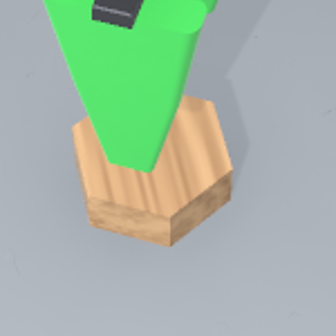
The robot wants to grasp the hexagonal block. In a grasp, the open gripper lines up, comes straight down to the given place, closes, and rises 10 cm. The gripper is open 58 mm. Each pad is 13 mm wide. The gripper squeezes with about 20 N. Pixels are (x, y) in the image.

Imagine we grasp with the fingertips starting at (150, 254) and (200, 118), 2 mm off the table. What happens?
It's held firmly, and lifts cleanly.
